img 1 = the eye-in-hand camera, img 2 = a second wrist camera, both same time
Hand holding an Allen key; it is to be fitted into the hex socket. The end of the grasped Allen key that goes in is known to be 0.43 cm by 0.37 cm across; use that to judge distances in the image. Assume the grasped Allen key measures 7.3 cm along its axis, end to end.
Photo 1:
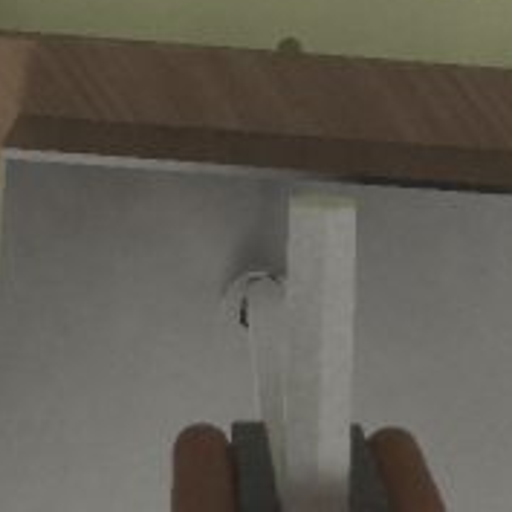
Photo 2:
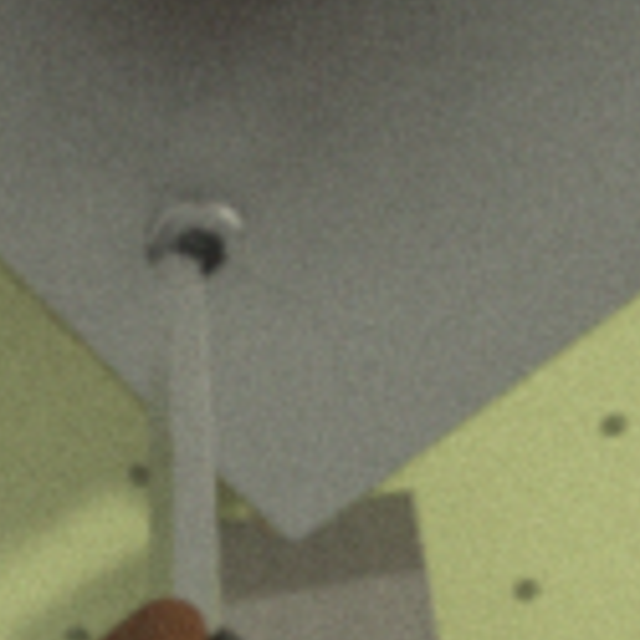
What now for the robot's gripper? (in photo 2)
Turn the Allen key 3° clockwise, as seen from its tail end. Shift the Allen key 0.17 cm to the right and 0.13 cm nearer to the camera. Then guide it straight in.
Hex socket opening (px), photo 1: [261, 312]
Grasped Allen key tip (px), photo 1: [265, 296]
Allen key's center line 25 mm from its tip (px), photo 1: [276, 376]
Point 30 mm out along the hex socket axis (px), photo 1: [283, 412]
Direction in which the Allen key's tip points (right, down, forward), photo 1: [0.00, 0.01, 1.00]
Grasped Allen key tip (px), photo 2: [177, 276]
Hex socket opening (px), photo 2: [198, 252]
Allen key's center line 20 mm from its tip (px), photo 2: [179, 399]
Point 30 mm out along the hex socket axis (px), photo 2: [198, 438]
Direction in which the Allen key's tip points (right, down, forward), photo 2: [-0.01, -0.52, 0.86]
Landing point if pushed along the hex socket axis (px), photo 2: [177, 267]
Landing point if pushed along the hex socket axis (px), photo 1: [264, 292]
